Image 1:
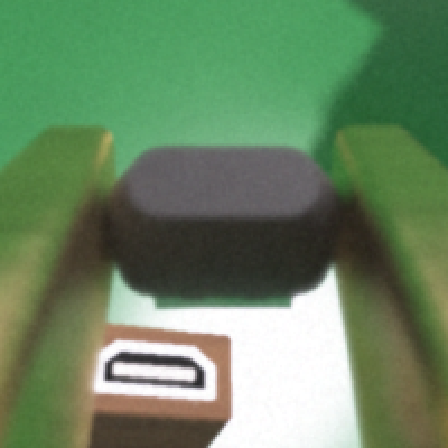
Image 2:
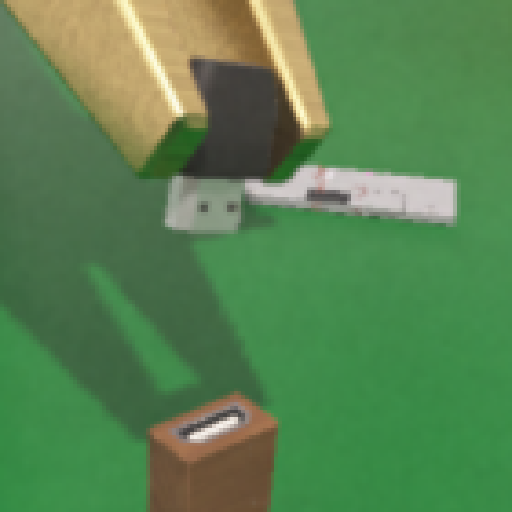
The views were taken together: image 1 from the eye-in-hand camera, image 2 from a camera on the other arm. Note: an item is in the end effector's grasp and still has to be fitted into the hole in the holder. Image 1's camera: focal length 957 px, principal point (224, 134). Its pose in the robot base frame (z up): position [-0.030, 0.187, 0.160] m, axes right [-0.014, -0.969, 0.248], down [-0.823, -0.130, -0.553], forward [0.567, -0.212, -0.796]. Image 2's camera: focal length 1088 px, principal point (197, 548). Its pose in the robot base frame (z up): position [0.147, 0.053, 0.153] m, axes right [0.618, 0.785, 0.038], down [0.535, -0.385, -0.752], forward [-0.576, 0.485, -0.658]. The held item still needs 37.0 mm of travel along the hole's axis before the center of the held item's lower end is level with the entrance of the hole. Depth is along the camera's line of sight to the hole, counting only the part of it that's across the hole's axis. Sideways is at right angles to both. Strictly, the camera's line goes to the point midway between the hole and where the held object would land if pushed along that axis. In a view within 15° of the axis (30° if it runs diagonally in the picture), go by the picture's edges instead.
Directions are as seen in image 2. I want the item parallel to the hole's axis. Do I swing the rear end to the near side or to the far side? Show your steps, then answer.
If it were straight, the item would be seen about 65° from end-on
It's seen about 79° from end-on
Its rear end leans 79 - 65 = 14° to the far side, so its leading end points to the near side
Answer: near side
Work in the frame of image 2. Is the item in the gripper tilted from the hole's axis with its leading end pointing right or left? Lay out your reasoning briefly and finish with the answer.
Leading end at (204, 229)
20 mm back along its center line: (225, 103)
If it were straight, that would be at (210, 109)
The difference has a component of 15.0 px right
At about 6.31 px/mm, that's 15.0 / 6.31 = 2.4 mm
Its rear end leans asin(2.4 / 20) = 7° that way, so its leading end points left
Answer: left
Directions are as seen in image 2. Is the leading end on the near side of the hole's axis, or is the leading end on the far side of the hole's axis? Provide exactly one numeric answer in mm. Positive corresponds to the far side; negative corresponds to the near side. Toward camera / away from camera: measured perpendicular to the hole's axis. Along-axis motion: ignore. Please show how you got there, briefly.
Image 2: leading end at (204, 229), hole at (214, 425)
Image 1: leading end at (223, 289), hole at (155, 369)
Let g be the gap along the axis, d the offset away from image 2's camera, and s the offset to the right in image 2
s ≈ -3.4 mm
In image 2 it looks 32.6 mm out along the axis: 0.82 g + 0.57 d + 0.01 s = 32.6
In image 1 it looks 10.3 mm out along the axis: 0.39 g - 0.89 d + 0.23 s = 10.3
Solving: g = 37.1 mm, d = 3.8 mm
Answer: +3.8
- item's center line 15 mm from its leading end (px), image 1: (223, 234)
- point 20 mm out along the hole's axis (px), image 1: (187, 310)
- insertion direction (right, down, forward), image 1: [-0.25, 0.55, 0.80]
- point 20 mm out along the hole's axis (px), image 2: (219, 331)
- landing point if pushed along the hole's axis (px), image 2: (196, 412)
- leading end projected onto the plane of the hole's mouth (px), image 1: (155, 406)
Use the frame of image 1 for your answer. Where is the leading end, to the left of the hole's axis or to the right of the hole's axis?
right
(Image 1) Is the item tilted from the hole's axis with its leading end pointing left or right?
right
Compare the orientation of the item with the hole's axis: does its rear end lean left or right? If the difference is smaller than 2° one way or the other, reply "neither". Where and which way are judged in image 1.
left
